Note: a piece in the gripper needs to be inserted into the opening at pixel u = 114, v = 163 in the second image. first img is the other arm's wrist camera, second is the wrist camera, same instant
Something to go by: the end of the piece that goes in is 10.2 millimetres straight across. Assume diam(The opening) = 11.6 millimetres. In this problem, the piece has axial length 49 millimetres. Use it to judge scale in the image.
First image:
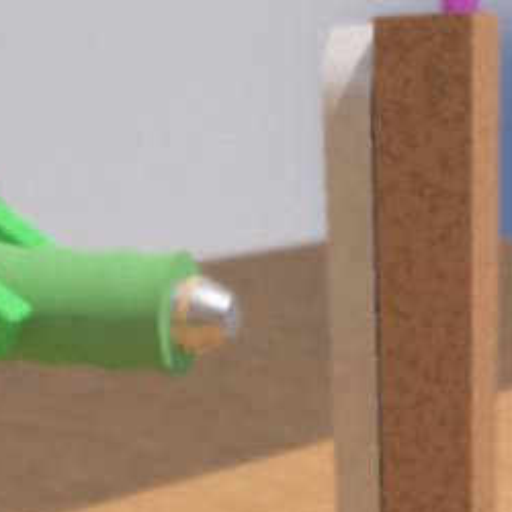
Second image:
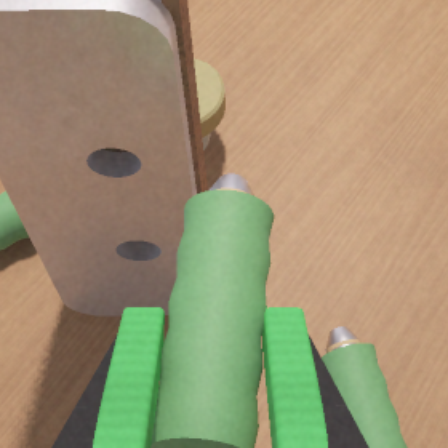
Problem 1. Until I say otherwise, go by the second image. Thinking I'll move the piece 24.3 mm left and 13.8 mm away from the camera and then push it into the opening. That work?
Not yet. Tilt the piece's back end 5.4° right, pivoting on its tip. Then make that move, and push it straight in.
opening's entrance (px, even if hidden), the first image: [350, 353]
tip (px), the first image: [232, 317]
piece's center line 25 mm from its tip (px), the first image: [65, 307]
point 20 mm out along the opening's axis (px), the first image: [224, 353]
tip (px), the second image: [232, 181]
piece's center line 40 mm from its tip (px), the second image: [208, 391]
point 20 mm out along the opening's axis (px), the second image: [103, 248]
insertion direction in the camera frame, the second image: [-0.02, -0.78, 0.63]
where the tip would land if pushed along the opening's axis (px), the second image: [233, 133]
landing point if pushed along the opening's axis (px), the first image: [315, 317]
